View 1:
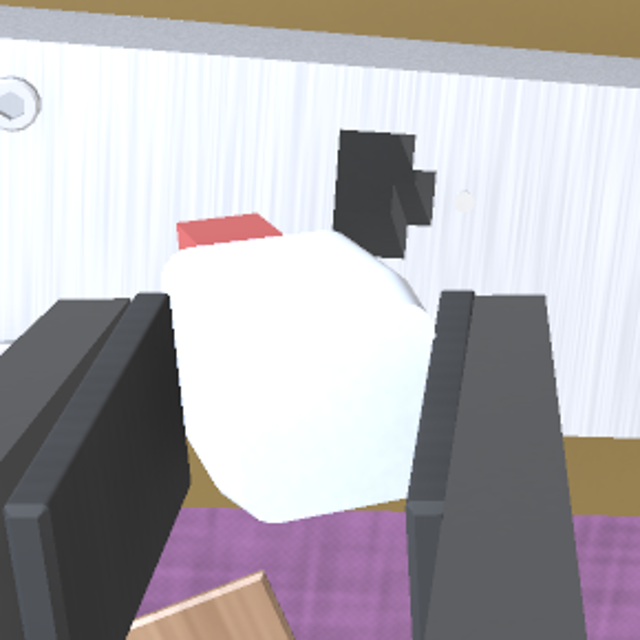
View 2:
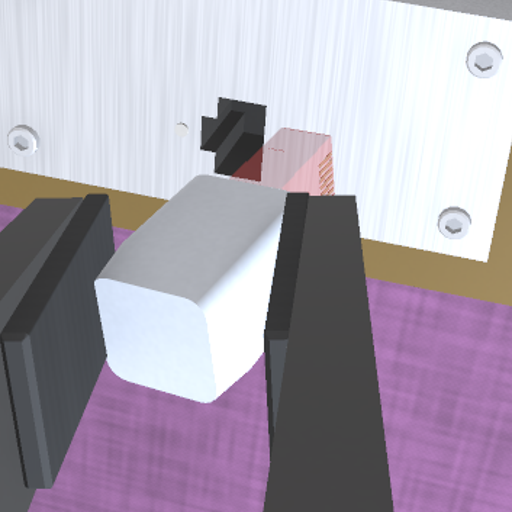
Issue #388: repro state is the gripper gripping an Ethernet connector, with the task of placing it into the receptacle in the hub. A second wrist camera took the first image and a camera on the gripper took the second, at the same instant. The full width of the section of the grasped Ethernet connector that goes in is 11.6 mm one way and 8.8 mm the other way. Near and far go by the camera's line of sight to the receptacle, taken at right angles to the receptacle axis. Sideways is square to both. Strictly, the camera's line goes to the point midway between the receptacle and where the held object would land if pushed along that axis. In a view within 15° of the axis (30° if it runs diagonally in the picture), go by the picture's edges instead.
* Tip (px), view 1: (223, 285)
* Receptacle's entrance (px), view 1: (372, 195)
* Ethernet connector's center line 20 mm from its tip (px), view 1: (281, 349)
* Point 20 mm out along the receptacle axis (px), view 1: (391, 263)
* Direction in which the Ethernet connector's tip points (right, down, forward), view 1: [-0.39, -0.22, 0.89]
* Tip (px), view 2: (310, 171)
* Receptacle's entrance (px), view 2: (239, 140)
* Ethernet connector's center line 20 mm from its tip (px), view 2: (231, 258)
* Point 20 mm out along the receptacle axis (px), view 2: (193, 205)
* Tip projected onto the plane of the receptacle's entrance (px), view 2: (333, 127)
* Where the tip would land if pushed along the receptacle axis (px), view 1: (225, 234)
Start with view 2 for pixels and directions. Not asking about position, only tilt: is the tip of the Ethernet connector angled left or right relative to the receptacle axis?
Right
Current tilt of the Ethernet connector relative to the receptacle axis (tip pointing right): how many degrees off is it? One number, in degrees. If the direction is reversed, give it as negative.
9
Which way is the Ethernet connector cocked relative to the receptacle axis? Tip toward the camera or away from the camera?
Toward
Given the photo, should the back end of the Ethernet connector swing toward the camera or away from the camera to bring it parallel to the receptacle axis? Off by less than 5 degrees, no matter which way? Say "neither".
Toward
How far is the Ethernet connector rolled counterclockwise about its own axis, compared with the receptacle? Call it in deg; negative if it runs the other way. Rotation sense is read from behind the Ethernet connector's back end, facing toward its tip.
8
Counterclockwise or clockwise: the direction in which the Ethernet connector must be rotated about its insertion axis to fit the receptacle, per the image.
clockwise
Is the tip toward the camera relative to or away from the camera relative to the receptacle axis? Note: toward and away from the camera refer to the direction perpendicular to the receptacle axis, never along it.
Toward
